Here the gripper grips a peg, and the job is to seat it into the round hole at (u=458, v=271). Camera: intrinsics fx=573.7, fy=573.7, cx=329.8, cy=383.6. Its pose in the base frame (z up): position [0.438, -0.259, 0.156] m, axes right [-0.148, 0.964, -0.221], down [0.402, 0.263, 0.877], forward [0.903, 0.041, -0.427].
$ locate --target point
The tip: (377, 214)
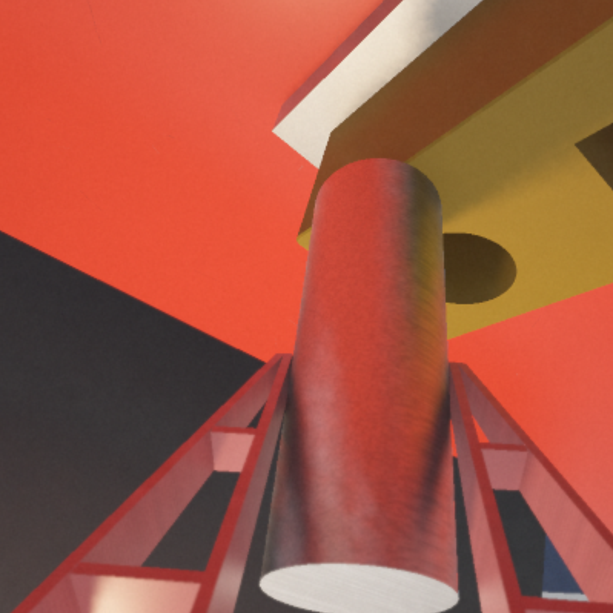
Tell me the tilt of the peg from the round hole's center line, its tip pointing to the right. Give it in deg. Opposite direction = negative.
-8

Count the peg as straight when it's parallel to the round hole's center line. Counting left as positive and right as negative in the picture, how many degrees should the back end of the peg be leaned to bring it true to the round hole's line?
8°

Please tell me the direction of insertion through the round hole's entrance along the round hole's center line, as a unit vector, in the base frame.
[0.00, 0.00, -1.00]

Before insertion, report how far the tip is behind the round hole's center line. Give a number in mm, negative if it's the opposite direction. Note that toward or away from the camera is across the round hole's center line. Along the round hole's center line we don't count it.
-21.9

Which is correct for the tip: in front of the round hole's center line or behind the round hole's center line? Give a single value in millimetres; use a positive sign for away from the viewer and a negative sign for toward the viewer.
-21.9

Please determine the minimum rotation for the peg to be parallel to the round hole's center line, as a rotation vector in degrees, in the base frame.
[7, 9, 0]

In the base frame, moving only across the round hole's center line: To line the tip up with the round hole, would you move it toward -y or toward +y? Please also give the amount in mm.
26.0 mm +y

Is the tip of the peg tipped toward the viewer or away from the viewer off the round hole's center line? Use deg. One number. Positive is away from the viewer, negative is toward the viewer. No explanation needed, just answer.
8

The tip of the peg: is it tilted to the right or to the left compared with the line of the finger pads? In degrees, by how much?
0 degrees

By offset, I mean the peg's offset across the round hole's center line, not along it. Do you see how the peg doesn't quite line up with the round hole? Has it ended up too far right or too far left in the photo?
It's ended up too far left.
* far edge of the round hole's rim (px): (448, 302)
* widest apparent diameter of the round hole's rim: 114 px
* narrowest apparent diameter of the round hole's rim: 71 px
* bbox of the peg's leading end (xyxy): [314, 158, 441, 260]
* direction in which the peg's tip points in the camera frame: [0.08, -0.83, 0.56]
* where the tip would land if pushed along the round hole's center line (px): (381, 199)
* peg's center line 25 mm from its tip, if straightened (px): (356, 299)
